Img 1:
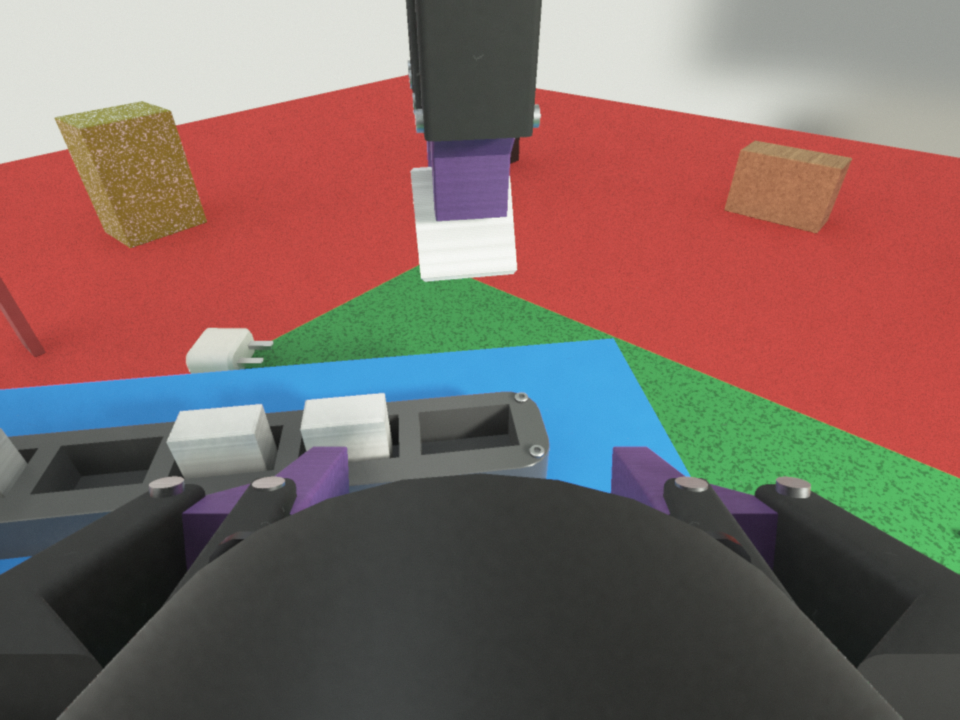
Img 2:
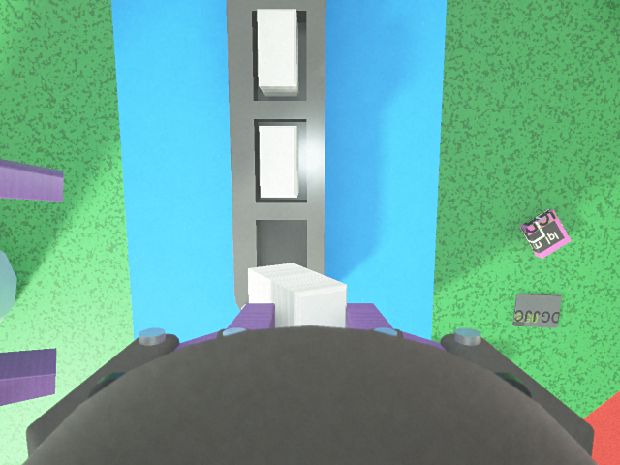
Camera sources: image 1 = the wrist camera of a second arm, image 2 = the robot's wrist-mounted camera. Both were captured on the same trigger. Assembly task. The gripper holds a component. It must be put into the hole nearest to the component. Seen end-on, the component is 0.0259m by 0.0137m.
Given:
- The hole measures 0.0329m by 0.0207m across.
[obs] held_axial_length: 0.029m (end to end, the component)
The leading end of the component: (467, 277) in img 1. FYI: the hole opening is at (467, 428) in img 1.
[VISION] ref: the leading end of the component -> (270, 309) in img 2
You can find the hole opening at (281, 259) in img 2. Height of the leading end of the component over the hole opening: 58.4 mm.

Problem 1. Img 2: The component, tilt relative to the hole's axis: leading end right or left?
Left
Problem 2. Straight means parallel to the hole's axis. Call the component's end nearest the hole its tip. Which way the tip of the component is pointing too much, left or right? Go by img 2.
It points too much to the left.
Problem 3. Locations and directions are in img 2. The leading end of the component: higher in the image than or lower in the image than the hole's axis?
Lower
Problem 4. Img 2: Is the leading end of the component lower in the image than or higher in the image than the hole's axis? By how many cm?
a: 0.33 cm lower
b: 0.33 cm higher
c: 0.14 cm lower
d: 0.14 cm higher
c
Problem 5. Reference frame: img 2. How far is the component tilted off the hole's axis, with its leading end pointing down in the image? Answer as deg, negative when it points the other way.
+1
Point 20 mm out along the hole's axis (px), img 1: (466, 383)
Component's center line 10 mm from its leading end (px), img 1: (464, 241)
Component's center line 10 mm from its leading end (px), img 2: (286, 319)
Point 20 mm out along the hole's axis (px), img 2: (278, 271)
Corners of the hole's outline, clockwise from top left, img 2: (255, 219), (306, 219), (306, 298), (257, 298)
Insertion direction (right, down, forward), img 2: [0.00, -0.16, 0.99]
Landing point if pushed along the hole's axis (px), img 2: (282, 262)
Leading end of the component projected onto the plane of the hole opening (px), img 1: (471, 427)
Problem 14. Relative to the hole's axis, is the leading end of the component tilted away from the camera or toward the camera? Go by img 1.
Toward
